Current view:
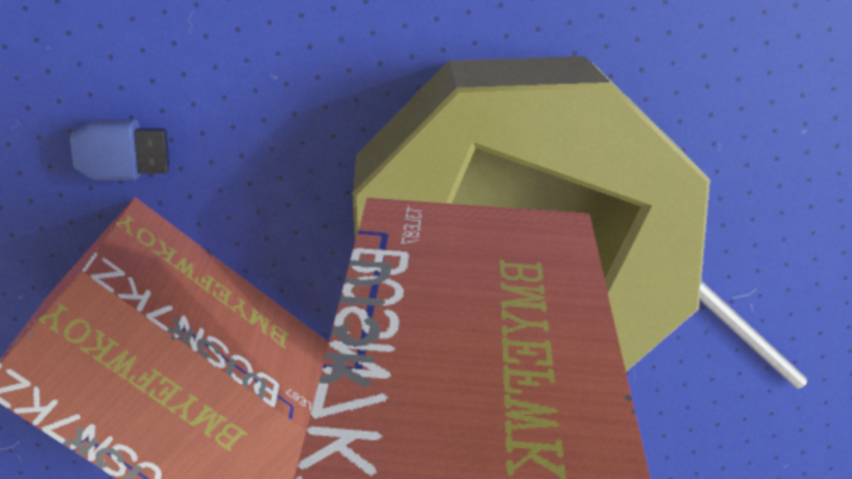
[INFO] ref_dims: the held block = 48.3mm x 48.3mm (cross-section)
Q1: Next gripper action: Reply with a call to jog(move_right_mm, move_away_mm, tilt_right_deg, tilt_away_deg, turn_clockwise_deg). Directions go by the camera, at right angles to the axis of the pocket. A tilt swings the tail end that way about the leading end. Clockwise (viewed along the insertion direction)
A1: jog(16.2, 21.4, 7, -4, 19)
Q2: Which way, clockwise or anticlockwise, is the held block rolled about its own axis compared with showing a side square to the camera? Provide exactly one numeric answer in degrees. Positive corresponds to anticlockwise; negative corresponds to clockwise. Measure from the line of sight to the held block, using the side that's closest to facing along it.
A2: -3
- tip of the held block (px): [469, 296]
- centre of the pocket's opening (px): [524, 258]
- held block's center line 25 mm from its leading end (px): [468, 372]
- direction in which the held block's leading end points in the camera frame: [0.07, -0.39, 0.92]
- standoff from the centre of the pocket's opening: 49.0 mm
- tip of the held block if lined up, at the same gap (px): [558, 357]
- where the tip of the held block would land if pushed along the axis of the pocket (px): [453, 207]
